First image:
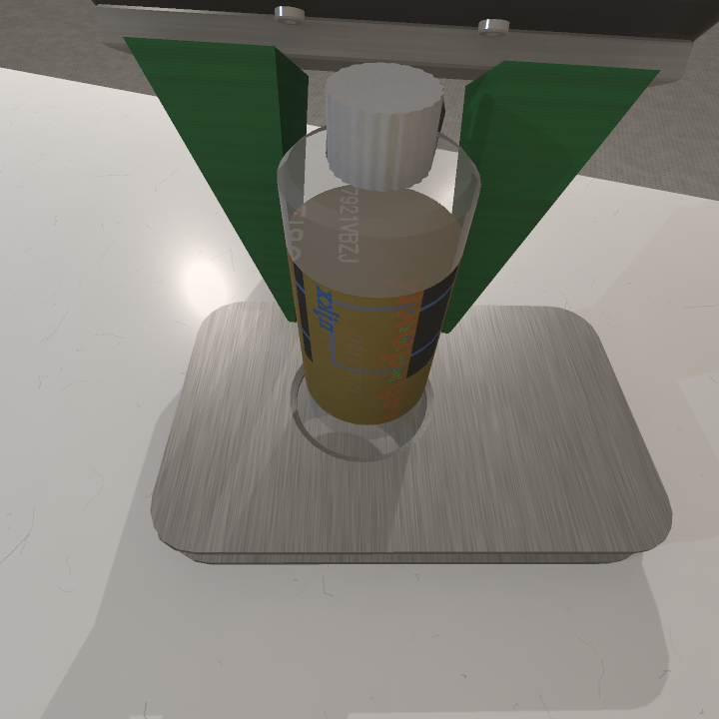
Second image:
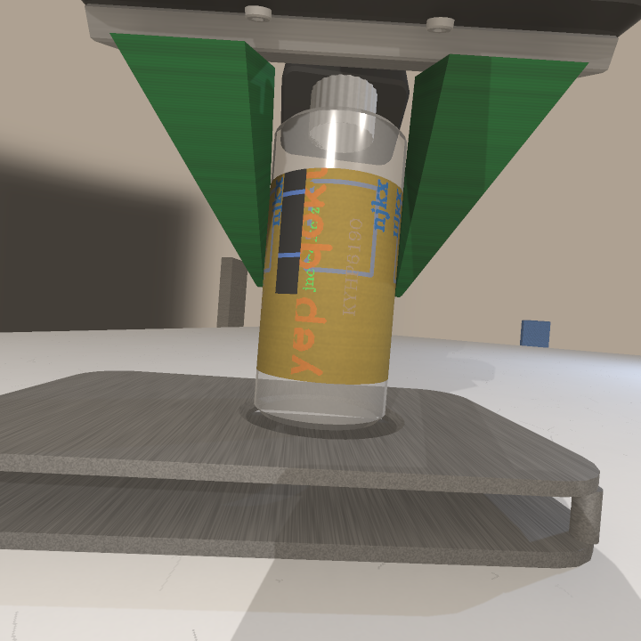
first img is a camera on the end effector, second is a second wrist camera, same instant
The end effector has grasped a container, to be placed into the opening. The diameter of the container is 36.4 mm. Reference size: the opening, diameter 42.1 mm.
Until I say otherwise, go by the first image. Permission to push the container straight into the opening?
Yes. It's lined up and straight, so guide it straight in.
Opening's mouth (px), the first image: [362, 393]
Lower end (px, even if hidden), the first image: [364, 390]
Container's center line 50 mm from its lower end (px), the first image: [372, 274]
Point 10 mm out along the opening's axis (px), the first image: [363, 376]
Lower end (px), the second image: [319, 412]
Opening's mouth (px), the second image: [321, 412]
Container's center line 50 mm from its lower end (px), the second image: [333, 233]
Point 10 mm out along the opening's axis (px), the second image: [324, 377]
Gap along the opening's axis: 0 mm
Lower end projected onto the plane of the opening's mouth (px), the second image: [318, 413]
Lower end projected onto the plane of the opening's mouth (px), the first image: [364, 390]

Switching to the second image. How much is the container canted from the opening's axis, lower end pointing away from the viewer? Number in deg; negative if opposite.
0
